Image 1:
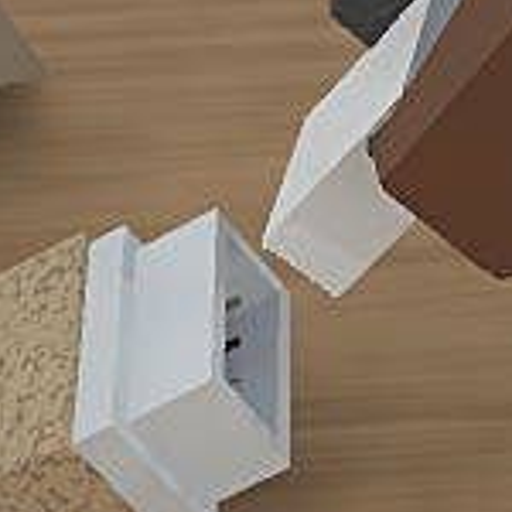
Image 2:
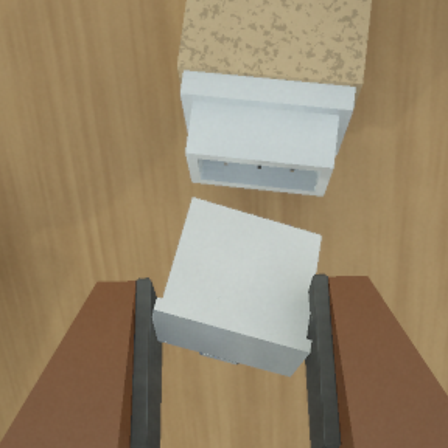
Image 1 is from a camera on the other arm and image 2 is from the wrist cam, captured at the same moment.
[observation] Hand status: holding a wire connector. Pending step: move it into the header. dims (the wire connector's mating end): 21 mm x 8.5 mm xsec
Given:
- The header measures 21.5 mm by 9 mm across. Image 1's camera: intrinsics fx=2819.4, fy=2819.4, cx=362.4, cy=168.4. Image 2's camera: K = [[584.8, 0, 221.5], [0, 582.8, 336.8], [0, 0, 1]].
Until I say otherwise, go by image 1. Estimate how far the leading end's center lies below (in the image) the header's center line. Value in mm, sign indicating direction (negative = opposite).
-7.6
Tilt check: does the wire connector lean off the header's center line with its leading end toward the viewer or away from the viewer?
Away
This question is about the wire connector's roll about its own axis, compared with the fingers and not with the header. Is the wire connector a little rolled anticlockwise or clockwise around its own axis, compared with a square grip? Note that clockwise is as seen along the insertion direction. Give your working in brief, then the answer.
Across its leading end, its midline runs from (282, 180) to (356, 233)
Square in the fingers, that would run from (281, 186) to (357, 227)
So it's rolled about 13° clockwise
=> Clockwise
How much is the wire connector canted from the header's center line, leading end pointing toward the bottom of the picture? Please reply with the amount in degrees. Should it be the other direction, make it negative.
15
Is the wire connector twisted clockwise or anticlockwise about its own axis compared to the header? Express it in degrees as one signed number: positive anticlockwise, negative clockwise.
-10
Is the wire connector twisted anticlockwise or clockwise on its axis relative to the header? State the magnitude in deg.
10° clockwise
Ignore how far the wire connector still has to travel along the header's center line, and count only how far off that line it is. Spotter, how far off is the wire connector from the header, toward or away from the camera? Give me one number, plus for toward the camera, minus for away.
+4.8 mm
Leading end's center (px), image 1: (319, 207)
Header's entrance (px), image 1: (252, 333)
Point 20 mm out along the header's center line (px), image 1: (432, 241)
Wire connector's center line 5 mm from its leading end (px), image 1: (351, 173)
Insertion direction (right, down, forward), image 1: [-0.84, 0.44, 0.31]
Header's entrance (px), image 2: (258, 175)
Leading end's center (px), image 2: (251, 231)
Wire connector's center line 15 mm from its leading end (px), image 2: (234, 308)
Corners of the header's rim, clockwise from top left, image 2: (197, 158), (321, 171), (314, 191), (200, 179)
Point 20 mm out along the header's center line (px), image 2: (244, 283)
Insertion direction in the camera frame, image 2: [0.13, -0.98, 0.13]
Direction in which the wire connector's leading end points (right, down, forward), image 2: [0.20, -0.86, 0.48]
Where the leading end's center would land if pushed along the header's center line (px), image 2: (261, 153)
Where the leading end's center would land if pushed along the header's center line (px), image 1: (198, 270)
